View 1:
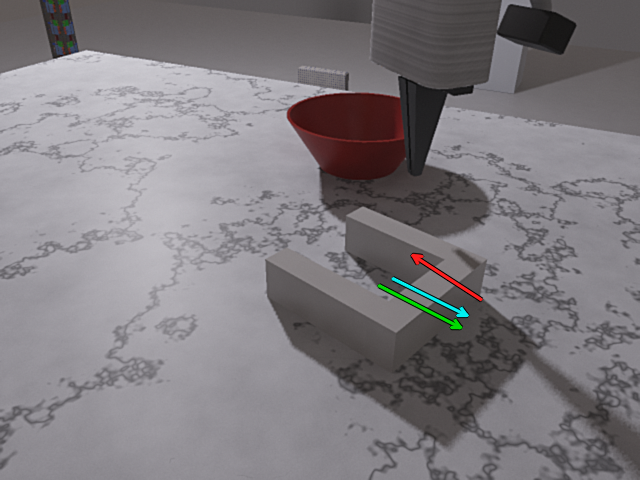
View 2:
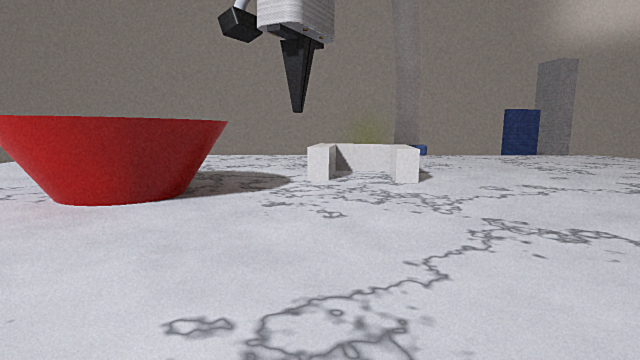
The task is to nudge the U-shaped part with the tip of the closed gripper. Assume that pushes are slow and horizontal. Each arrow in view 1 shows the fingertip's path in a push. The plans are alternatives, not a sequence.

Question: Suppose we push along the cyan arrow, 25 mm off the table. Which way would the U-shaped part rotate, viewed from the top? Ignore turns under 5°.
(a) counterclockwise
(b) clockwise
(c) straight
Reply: c

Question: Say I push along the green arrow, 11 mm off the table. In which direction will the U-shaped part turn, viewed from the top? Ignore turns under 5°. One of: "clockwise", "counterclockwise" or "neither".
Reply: neither
